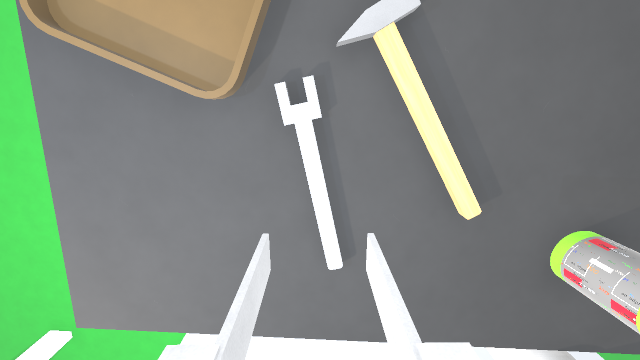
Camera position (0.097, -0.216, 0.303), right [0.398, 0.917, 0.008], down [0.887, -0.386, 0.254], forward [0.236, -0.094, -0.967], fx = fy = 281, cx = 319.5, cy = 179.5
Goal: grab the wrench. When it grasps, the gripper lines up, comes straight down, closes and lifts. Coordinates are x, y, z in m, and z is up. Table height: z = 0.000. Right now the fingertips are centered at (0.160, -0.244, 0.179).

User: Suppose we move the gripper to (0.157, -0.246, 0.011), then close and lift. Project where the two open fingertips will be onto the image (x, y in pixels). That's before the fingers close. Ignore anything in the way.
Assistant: (292, 171) and (337, 171)

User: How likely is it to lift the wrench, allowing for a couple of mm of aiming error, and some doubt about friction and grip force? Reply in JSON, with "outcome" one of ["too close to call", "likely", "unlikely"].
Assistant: {"outcome": "too close to call"}
